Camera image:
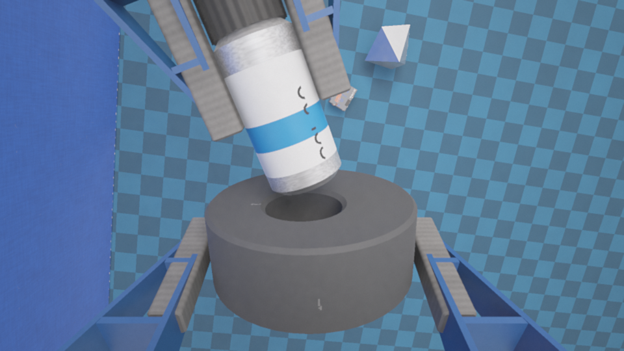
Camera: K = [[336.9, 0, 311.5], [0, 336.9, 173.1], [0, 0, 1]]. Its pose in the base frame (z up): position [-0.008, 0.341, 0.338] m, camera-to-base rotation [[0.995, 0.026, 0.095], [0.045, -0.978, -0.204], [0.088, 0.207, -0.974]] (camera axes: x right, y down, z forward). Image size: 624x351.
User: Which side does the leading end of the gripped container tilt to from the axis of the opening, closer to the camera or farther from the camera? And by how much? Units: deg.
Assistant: 0 degrees

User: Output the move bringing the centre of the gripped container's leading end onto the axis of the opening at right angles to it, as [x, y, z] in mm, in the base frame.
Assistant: [-1.6, -0.3, 1.5]

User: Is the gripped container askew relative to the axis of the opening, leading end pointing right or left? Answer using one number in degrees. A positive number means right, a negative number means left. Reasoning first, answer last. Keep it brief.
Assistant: Leading end at (308, 180)
30 mm back along its center line: (268, 77)
If it were straight, that would be at (305, 69)
The difference has a component of 37.4 px left
At about 3.9 px/mm, that's 37.4 / 3.9 = 9.6 mm
Its back end leans asin(9.6 / 30) = 19° that way, so its leading end points right
Final answer: 19

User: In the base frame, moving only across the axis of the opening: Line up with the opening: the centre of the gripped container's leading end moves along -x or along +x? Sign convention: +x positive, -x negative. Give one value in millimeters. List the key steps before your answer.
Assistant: Move right ≈ -1.6 mm, along [1.00, 0.07, 0.06]
Move farther from the camera ≈ -1.6 mm, along [0.05, 0.10, -0.99]
x: -1.6 × 1.0 + -1.6 × 0.05 = -1.7 mm
Final answer: -1.7

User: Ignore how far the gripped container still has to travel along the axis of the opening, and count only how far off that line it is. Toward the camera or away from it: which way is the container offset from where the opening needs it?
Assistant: Away

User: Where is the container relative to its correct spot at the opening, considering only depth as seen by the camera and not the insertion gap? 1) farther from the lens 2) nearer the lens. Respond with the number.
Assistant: 1

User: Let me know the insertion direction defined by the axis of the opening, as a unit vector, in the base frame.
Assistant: [0.08, -0.99, -0.10]

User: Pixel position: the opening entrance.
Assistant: (303, 202)

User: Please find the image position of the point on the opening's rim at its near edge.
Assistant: (303, 219)

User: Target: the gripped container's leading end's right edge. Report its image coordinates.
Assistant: (336, 170)

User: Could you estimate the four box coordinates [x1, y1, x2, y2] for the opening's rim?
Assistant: [265, 189, 342, 219]

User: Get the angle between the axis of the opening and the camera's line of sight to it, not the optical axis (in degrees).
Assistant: 67 degrees

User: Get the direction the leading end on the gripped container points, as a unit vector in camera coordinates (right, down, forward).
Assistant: [0.34, 0.89, 0.30]

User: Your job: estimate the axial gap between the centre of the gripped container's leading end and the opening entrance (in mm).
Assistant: 6.0 mm

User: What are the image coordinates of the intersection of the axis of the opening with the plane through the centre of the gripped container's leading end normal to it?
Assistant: (303, 182)

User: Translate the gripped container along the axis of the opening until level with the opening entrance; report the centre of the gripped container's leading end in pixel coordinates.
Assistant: (309, 200)
